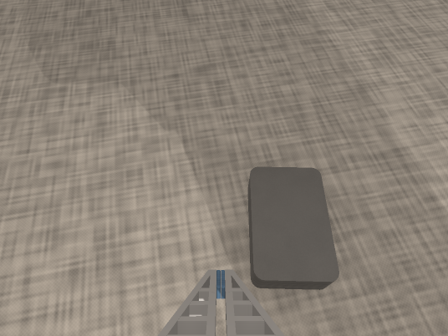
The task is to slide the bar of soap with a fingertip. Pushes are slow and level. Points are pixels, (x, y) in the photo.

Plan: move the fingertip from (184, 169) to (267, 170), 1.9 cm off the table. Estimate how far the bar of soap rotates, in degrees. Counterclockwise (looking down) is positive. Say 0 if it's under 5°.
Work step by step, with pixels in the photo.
In the photo, it goes mostly right.
The center of mass is at (287, 224). Projected to the push's height, it's at (289, 220).
The push's line passes above the center of mass.
Pushing right, above the center of mass, turns it clockwise.
Answer: -19
